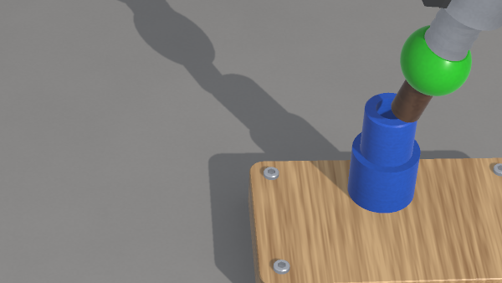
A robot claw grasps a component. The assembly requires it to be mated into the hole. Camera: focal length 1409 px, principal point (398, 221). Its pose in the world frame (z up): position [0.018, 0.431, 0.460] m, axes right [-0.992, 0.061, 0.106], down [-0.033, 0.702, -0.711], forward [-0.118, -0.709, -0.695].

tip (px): (405, 111)
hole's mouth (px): (391, 108)
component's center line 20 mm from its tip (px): (439, 54)
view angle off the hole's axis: 50°
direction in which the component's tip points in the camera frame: [-0.39, 0.59, 0.71]
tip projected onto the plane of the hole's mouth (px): (402, 132)
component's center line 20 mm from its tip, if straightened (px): (414, 43)
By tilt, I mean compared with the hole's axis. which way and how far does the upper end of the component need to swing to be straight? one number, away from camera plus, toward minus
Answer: +4°
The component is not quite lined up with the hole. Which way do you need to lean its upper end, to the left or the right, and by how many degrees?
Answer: To the left, 17°
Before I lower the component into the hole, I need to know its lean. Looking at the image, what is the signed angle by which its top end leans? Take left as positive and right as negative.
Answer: -17°
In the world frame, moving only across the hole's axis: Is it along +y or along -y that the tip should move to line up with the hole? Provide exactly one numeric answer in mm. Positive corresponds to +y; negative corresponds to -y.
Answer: -8
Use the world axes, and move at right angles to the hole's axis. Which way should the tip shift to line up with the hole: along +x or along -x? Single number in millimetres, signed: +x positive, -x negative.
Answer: 2
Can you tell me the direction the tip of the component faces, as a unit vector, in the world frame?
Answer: [0.28, -0.11, -0.95]
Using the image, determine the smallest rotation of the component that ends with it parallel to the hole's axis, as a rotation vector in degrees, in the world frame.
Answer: [7, 17, 0]
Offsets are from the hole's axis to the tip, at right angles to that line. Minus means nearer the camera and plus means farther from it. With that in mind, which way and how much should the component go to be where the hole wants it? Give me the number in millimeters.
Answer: +8 mm
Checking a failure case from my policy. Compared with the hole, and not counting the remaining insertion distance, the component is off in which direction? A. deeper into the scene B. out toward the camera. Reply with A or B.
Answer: B
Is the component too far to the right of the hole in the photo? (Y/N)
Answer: Y
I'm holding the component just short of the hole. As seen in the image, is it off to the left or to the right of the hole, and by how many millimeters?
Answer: To the right, 3 mm
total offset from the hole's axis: 9 mm
